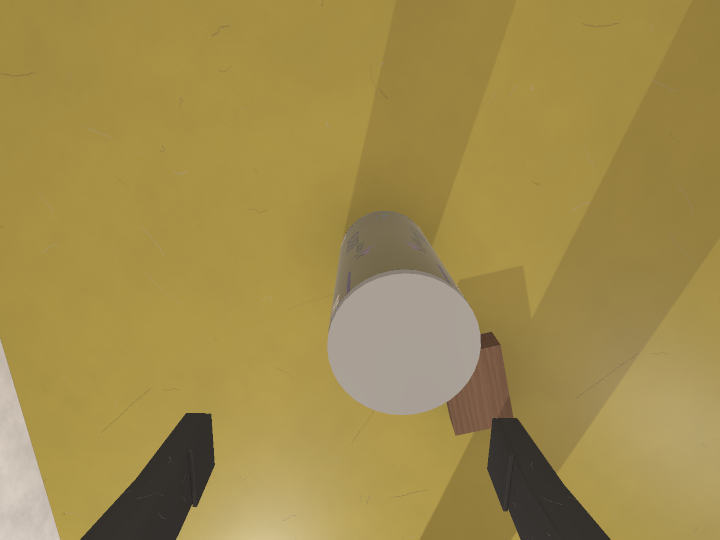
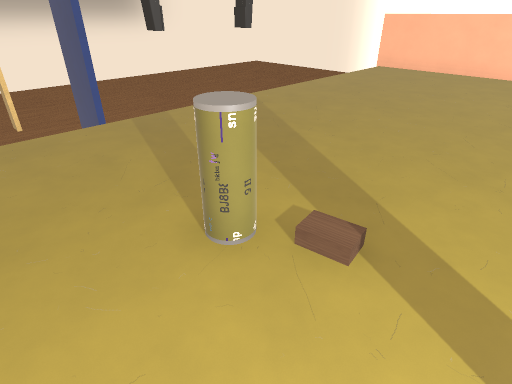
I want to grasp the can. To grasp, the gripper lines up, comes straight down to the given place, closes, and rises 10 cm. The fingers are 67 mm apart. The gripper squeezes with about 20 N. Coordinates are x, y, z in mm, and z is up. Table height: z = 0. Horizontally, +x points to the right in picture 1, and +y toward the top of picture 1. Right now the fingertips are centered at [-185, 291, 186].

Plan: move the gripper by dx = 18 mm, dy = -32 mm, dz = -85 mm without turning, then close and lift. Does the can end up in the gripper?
No

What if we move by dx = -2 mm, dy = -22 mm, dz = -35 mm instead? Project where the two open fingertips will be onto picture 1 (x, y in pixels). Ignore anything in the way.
[243, 432] and [449, 435]

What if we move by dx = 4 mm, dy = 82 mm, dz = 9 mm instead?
[185, 74] and [556, 82]

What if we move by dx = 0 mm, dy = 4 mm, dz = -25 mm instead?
[236, 375] and [468, 379]

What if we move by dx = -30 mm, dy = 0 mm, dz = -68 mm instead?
[185, 330] and [364, 333]

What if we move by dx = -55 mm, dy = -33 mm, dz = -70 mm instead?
[130, 405] and [299, 407]

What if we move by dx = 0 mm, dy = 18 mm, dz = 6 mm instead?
[199, 384] and [501, 389]
